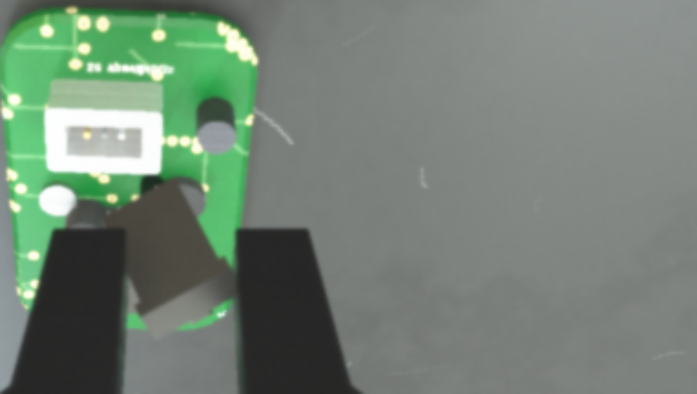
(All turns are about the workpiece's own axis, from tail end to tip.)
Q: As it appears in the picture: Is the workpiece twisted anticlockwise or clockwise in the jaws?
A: anticlockwise
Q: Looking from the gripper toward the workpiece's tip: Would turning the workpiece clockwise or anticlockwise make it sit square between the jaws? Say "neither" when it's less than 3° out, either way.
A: clockwise
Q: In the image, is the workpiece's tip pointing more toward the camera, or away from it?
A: away
